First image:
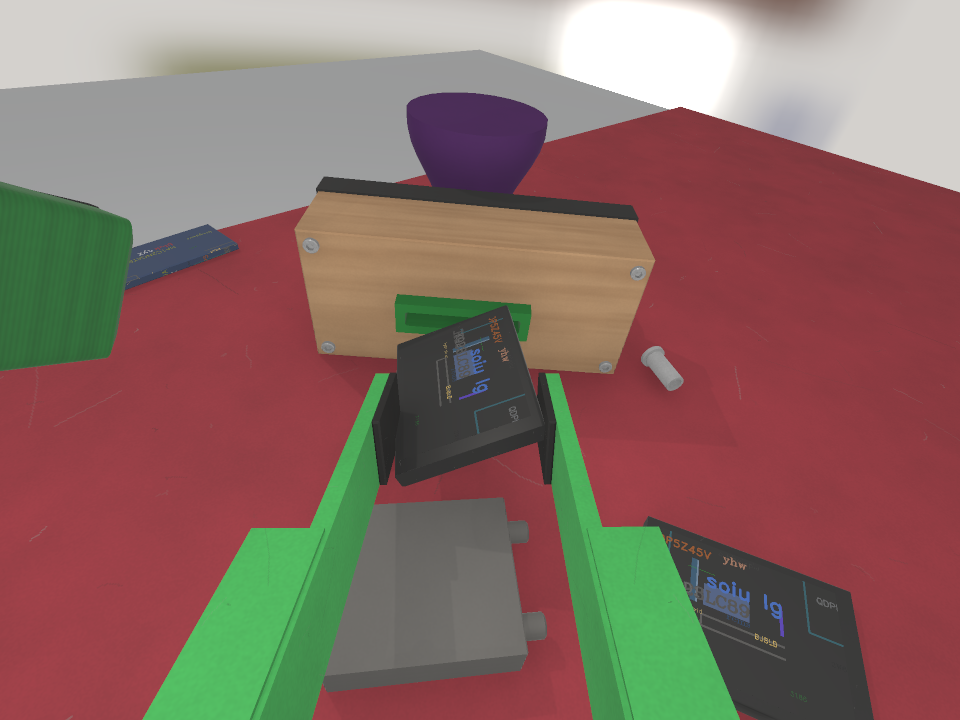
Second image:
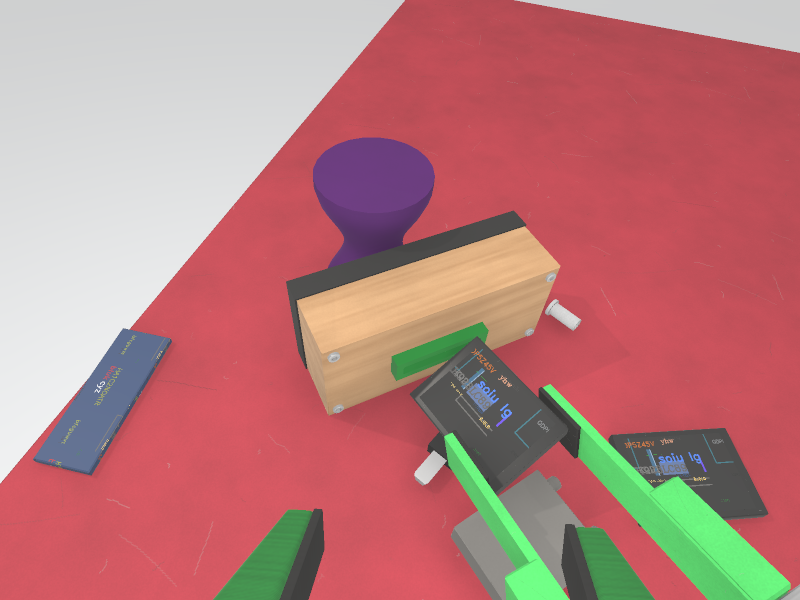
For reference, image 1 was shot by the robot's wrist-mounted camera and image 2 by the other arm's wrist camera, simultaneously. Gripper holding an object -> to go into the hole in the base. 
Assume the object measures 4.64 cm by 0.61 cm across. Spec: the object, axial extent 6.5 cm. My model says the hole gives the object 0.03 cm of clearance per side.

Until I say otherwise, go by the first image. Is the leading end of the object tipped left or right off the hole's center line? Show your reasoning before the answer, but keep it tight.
Leading end at (453, 330)
50 mm back along its center line: (466, 421)
If it were straight, that would be at (445, 429)
The difference has a component of 20.9 px right
At about 3.18 px/mm, that's 20.9 / 3.18 = 6.6 mm
Its rear end leans asin(6.6 / 50) = 8° that way, so its leading end points left
Answer: Left

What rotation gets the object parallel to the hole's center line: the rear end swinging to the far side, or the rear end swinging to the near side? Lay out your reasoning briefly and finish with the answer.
Leading end at (453, 330)
50 mm back along its center line: (466, 421)
If it were straight, that would be at (445, 429)
The difference has a component of 8.3 px to the near side
At about 2.05 px/mm, that's 8.3 / 2.05 = 4.0 mm
Its rear end leans asin(4.0 / 50) = 5° that way, so its leading end points to the far side
Answer: Far side

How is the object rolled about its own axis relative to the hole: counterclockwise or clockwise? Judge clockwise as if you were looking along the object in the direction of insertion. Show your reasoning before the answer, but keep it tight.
Across its leading end, its midline runs from (399, 350) to (509, 310)
Matched to the hole, that would run from (393, 331) to (511, 330)
So it's rolled about 24° counterclockwise
Answer: Counterclockwise

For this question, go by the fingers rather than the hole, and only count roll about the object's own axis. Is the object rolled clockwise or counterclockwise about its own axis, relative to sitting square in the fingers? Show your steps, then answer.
Across its leading end, its midline runs from (399, 350) to (509, 310)
Square in the fingers, that would run from (394, 335) to (511, 326)
So it's rolled about 19° counterclockwise
Answer: Counterclockwise

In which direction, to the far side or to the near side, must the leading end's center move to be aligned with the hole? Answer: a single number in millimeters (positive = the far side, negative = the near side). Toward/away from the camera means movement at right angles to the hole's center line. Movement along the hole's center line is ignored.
1.9

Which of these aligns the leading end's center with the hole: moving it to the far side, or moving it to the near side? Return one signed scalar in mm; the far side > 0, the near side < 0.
1.9

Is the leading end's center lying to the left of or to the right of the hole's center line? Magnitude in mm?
3.3 mm left

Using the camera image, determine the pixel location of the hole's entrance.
(462, 323)

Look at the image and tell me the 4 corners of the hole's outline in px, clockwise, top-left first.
(404, 312), (520, 321), (518, 333), (405, 325)

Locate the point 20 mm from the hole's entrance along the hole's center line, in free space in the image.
(460, 355)

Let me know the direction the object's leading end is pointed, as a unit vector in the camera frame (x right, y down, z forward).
[-0.14, -0.61, 0.78]

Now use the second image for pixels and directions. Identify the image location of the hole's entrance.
(442, 355)

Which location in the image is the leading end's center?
(444, 366)

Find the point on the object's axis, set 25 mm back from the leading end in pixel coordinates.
(475, 401)

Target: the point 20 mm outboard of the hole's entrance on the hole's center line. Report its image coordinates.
(461, 385)

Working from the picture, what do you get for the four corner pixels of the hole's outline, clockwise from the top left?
(403, 367), (481, 337), (479, 344), (403, 374)

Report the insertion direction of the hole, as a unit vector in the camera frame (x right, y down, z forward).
[-0.44, -0.71, 0.56]

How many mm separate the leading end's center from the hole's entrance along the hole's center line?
7.6 mm

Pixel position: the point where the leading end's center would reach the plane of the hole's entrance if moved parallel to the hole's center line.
(437, 355)

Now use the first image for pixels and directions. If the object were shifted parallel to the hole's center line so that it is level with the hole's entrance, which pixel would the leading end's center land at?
(454, 319)

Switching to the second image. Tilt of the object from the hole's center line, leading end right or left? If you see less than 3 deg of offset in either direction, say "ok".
Left

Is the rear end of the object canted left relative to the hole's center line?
No
